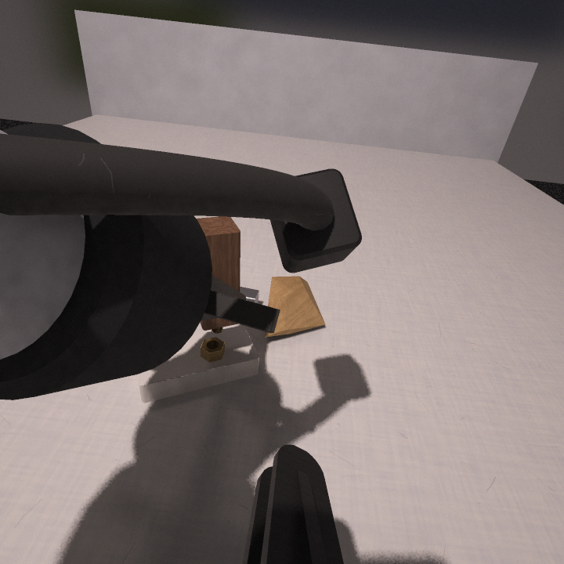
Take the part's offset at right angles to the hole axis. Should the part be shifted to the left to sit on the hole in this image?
Yes
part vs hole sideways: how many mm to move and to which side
3.0 mm, left
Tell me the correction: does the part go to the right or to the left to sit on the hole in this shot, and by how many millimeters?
To the left, 3.0 millimeters
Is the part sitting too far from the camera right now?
Yes
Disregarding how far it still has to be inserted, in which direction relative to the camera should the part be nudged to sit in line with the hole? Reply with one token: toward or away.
toward
